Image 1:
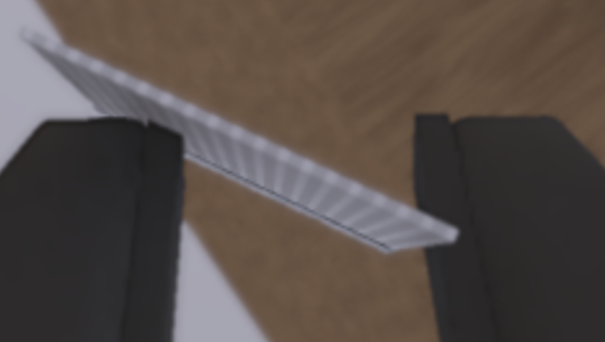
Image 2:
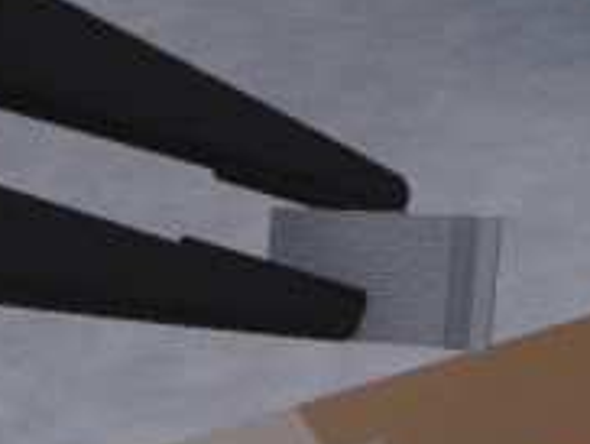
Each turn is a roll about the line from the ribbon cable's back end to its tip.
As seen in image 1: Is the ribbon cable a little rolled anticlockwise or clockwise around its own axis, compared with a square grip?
Clockwise
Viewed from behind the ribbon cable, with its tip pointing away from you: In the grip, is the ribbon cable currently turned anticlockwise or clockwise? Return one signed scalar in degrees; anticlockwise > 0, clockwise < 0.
-25
